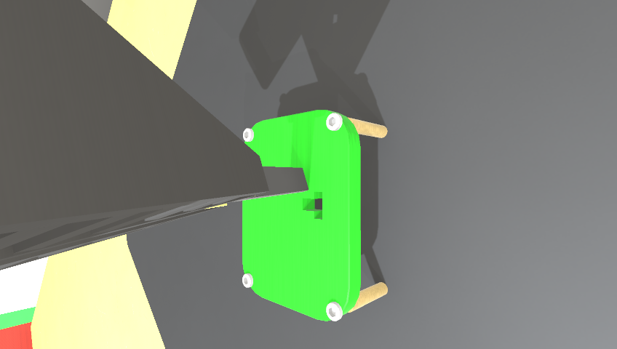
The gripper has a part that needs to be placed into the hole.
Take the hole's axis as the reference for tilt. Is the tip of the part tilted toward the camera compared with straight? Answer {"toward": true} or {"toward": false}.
{"toward": false}
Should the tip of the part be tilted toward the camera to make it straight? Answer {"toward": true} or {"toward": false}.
{"toward": true}
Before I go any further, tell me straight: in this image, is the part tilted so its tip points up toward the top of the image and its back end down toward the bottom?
Yes
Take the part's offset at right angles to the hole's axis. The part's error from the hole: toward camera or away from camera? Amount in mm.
Away from camera, 5.7 mm.
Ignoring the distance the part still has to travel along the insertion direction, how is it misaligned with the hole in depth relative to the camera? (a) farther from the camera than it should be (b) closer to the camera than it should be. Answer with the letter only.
a
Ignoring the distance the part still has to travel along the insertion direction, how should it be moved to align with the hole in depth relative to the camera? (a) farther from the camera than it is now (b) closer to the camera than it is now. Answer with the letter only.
b
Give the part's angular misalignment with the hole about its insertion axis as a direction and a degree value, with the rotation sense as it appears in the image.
anticlockwise 17 deg
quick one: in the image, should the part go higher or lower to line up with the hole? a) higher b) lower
b
